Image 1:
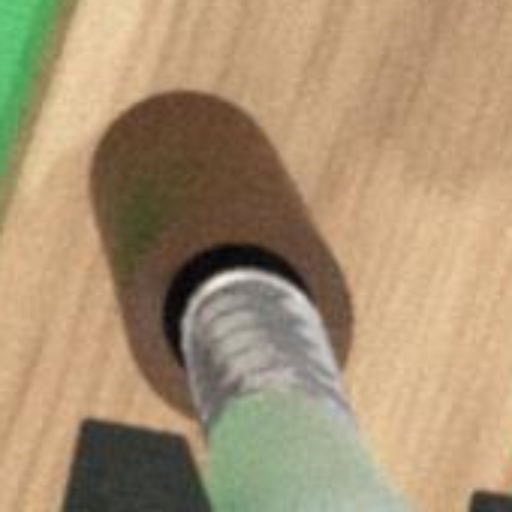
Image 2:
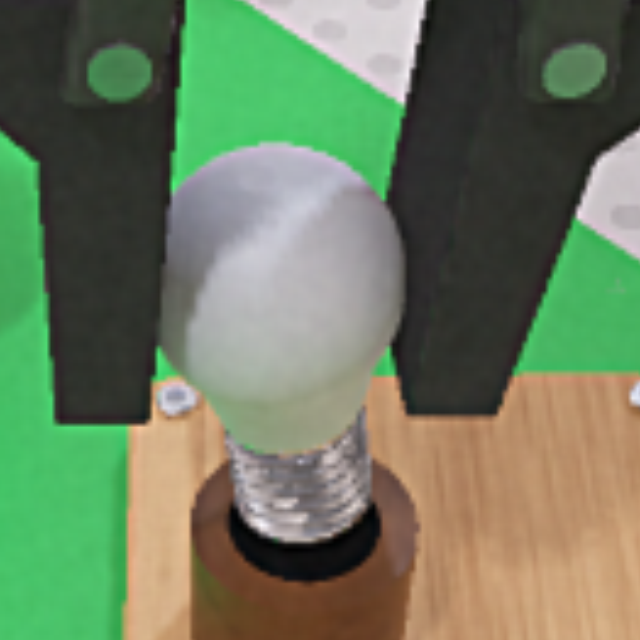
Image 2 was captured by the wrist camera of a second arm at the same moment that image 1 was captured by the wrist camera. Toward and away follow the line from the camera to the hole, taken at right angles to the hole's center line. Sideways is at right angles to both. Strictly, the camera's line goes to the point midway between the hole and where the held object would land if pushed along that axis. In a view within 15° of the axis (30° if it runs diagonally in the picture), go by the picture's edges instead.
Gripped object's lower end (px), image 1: (254, 337)
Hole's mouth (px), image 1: (238, 318)
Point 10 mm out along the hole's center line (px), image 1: (278, 416)
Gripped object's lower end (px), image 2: (305, 493)
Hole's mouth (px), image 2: (304, 523)
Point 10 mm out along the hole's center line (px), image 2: (308, 456)
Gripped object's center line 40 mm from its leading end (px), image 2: (258, 185)
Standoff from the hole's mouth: 3.3 mm
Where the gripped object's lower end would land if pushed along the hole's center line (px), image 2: (303, 514)
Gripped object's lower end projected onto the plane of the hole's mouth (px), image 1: (242, 307)
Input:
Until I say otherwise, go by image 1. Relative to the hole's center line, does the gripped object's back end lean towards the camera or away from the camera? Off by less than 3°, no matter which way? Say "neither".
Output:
Towards
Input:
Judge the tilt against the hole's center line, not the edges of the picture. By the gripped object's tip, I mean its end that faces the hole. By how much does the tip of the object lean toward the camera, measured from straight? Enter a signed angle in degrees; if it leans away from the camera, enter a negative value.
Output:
-5°
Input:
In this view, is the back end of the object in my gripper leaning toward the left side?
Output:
Yes
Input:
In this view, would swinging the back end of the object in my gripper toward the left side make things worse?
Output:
Yes
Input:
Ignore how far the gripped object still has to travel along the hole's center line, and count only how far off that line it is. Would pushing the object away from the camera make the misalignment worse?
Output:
No
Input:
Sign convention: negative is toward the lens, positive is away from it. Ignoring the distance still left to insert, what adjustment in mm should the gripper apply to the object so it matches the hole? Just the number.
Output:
0.9
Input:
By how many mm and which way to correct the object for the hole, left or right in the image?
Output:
0.7 mm left
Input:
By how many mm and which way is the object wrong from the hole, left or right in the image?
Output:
0.7 mm right
